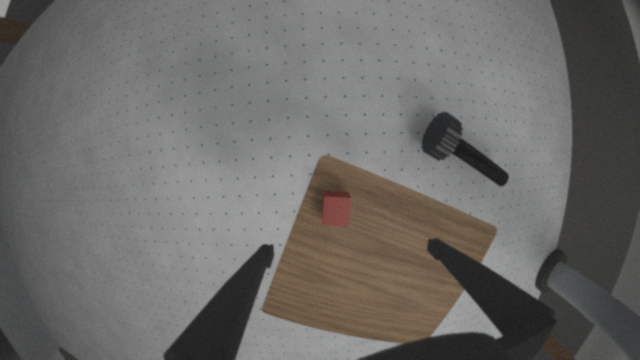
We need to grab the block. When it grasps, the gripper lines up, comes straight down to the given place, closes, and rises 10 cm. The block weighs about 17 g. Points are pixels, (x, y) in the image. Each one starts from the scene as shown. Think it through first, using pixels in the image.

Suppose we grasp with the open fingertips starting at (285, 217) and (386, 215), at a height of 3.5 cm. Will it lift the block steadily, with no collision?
Way in: clear.
Between the pads: nothing. They close 1.0 cm short of it.
Answer: No.

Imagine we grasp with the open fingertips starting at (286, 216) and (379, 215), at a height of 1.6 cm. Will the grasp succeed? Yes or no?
Way in: clear.
The fingers overlap it by 1.0 cm from their tips.
Width at the pads: 2.6 cm
Once gripped, the pads press on it about 5° from head-on.
Weight: about 17 g
Center of mass: (335, 207), 0.8 cm horizontally from the middle of where it's gripped
The pads can hold that.
Answer: Yes

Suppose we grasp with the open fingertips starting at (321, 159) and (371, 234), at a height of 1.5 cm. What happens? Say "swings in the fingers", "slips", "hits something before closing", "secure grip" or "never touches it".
Way in: clear.
The fingers overlap it by 1.1 cm from their tips.
They meet a corner or a slope.
That's too steep for friction to hold.
Answer: slips

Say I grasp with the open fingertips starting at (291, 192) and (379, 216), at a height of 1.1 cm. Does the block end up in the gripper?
Way in: clear.
The fingers overlap it by 1.5 cm from their tips.
Width at the pads: 2.7 cm
Once gripped, the pads press on it about 10° from head-on.
Weight: about 17 g
Center of mass: (335, 207), 0.3 cm horizontally from the middle of where it's gripped
The pads can hold that.
Answer: Yes.

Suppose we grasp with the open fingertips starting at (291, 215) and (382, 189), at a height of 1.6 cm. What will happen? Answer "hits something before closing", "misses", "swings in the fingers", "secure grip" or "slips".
Way in: clear.
The fingers overlap it by 0.9 cm from their tips.
Width at the pads: 2.9 cm
Once gripped, the pads press on it about 10° from head-on.
Weight: about 17 g
Center of mass: (335, 207), 0.7 cm horizontally from the middle of where it's gripped
The pads can hold that.
Answer: secure grip

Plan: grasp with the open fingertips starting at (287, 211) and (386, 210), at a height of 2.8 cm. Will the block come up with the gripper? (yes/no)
Way in: clear.
Between the pads: nothing. They close 0.3 cm short of it.
Answer: no

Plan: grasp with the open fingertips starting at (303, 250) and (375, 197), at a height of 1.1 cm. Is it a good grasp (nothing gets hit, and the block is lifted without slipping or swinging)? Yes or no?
Way in: clear.
The fingers overlap it by 1.4 cm from their tips.
They only catch its edge, so the first finger pushes it aside.
Answer: No

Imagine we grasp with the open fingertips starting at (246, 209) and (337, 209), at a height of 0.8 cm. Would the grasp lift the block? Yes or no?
Way in: a finger hits the block at (338, 210).
Answer: No
